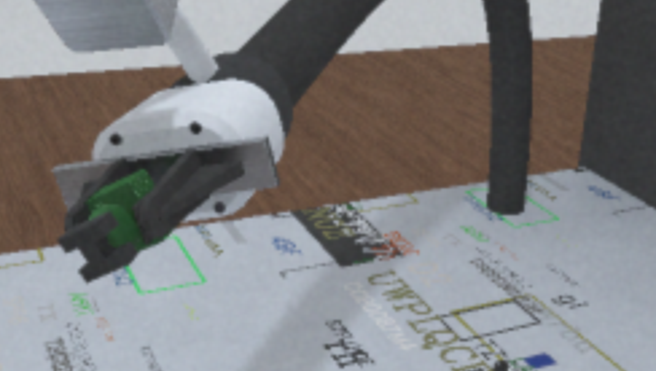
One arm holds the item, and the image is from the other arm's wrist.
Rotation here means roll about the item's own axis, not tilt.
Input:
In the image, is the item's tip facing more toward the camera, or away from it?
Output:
toward

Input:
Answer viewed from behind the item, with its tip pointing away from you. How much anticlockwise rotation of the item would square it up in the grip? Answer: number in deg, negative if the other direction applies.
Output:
15.4

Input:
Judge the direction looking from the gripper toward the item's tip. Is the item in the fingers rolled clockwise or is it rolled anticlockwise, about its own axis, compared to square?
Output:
clockwise
